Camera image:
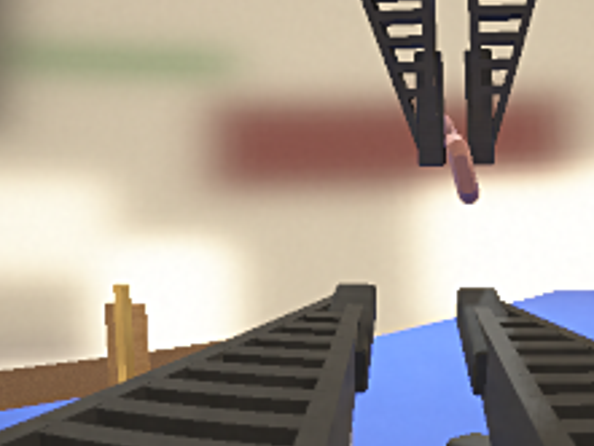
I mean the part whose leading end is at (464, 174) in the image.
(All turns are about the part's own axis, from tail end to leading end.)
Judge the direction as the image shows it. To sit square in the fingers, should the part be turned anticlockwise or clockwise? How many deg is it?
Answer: 12° clockwise
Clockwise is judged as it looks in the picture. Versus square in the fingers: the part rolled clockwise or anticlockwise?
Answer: Anticlockwise
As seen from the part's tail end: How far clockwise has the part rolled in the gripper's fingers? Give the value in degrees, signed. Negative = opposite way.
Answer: +12
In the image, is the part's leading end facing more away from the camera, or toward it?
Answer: Toward
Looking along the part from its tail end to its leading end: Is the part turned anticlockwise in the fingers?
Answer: No
